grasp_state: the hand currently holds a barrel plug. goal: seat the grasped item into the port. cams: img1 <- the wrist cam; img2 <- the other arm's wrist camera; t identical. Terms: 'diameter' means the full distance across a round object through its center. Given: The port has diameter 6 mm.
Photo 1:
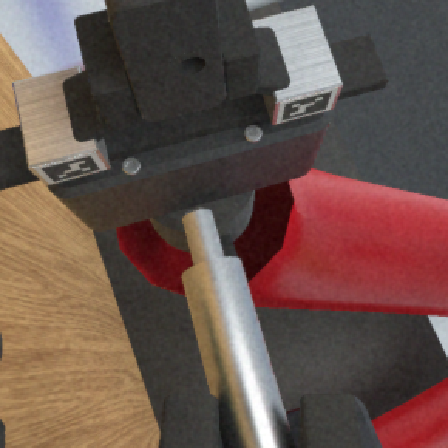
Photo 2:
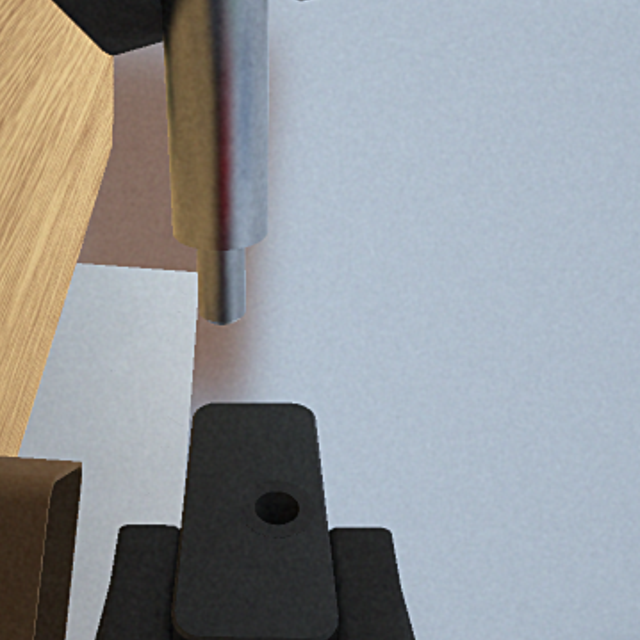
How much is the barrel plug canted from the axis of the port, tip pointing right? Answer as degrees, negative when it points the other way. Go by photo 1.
0.0

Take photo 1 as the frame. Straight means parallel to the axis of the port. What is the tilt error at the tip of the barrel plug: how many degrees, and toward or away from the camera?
2.2° away from the camera

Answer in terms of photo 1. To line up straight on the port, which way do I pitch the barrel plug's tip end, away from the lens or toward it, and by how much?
Toward the lens, 2.2°

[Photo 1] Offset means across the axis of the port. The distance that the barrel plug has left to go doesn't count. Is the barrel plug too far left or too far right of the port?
left

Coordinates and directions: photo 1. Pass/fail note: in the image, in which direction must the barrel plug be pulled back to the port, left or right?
Right

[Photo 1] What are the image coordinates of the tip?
x=196, y=212

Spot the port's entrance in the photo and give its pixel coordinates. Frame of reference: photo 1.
x=191, y=66

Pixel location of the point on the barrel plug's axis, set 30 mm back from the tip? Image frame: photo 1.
x=241, y=380

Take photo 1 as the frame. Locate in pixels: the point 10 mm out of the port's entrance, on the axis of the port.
x=204, y=108

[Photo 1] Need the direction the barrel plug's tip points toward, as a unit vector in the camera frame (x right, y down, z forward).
[-0.26, -0.85, 0.46]

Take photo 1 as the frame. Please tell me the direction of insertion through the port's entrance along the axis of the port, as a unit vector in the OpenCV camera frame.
[-0.26, -0.87, 0.42]

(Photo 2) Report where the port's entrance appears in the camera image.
x=276, y=507

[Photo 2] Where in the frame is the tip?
x=222, y=316

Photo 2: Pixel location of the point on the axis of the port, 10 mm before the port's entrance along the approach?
x=277, y=450

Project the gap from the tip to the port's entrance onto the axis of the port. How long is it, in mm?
30.1 mm

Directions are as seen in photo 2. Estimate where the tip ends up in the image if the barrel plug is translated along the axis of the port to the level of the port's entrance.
x=227, y=507

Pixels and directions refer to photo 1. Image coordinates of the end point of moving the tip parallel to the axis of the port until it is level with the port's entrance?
x=158, y=74
